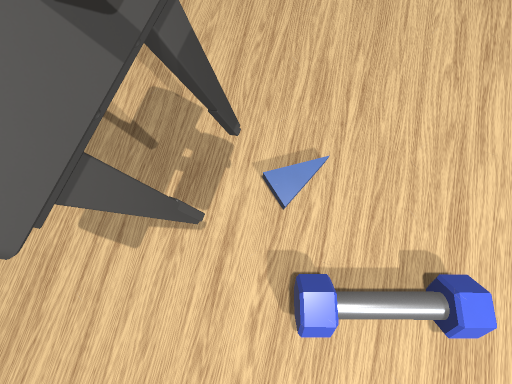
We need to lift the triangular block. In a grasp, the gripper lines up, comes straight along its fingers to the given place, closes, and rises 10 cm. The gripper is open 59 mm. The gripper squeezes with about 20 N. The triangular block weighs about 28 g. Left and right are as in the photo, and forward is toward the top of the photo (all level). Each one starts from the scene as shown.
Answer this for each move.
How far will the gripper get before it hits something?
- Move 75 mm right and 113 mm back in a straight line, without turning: All the way
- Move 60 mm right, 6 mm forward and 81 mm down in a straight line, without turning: All the way
